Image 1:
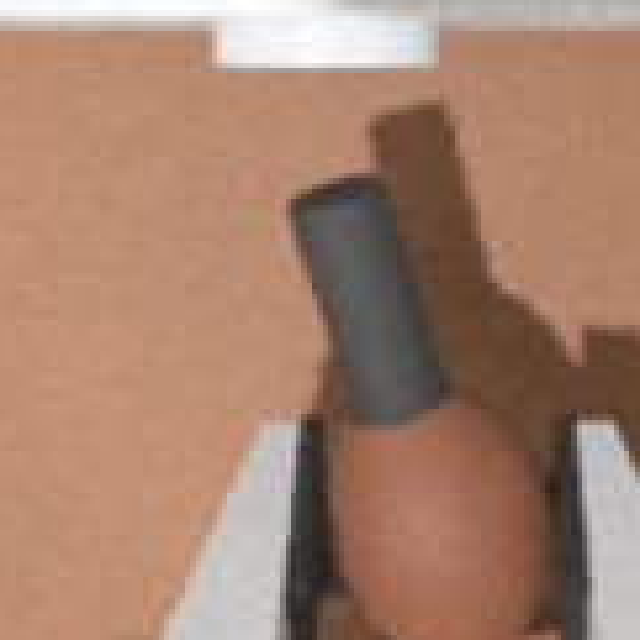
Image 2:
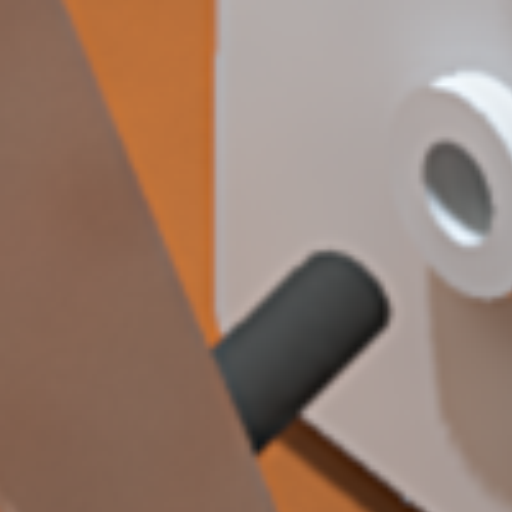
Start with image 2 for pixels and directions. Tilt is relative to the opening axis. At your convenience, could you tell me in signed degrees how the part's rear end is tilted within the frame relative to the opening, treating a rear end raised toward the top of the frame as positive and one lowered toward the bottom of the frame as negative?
-19.6°
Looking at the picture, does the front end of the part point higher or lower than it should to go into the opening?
higher
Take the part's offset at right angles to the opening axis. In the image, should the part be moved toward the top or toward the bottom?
Top
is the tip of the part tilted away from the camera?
yes
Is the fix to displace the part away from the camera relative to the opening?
No
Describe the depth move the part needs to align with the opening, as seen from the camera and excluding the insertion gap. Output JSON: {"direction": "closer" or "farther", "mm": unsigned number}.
{"direction": "closer", "mm": 3.2}
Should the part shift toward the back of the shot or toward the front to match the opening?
Toward the front
